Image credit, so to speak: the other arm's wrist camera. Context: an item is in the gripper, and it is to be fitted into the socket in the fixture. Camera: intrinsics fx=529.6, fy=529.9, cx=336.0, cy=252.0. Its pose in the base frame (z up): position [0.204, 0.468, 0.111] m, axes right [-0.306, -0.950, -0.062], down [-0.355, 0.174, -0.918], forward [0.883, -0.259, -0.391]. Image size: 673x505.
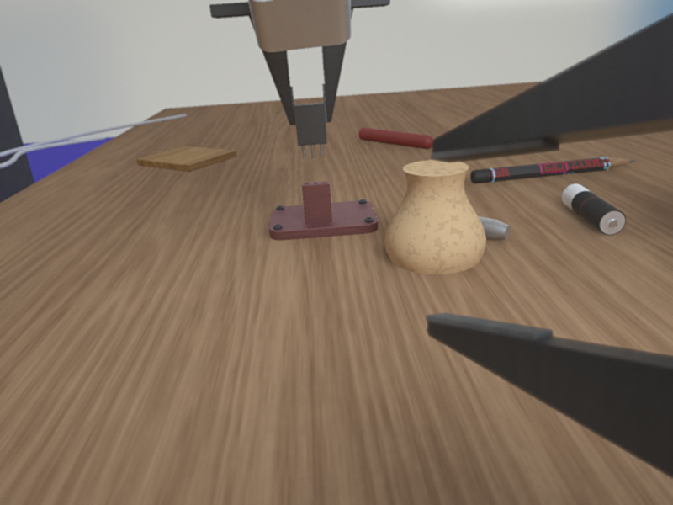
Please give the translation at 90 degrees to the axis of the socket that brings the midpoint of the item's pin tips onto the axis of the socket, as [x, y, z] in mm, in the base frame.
[0.1, 0.0, 0.0]

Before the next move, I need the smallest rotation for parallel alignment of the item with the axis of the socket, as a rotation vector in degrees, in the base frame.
[0, 0, 0]

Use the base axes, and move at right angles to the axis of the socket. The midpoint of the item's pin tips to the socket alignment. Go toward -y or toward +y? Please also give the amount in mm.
0.0 mm

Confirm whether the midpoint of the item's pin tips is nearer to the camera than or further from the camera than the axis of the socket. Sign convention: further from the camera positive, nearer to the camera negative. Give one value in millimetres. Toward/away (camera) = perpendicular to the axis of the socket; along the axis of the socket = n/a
-0.1

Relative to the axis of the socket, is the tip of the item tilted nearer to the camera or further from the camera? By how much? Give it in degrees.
0.4° nearer

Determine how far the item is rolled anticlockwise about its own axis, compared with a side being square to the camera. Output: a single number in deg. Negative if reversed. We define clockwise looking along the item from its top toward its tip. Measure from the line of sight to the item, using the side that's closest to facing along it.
-0.1

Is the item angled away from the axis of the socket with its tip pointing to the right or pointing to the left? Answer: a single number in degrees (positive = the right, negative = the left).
0.3

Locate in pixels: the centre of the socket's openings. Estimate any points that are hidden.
[315, 183]

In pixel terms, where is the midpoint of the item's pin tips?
[313, 157]

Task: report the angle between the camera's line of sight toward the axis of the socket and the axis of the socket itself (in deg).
74.6

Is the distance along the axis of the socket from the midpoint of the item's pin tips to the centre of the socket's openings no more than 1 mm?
no

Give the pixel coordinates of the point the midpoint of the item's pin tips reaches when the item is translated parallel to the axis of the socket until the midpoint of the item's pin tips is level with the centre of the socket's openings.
[315, 183]

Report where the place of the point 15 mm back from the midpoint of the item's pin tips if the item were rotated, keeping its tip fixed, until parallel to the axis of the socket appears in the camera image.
[311, 131]
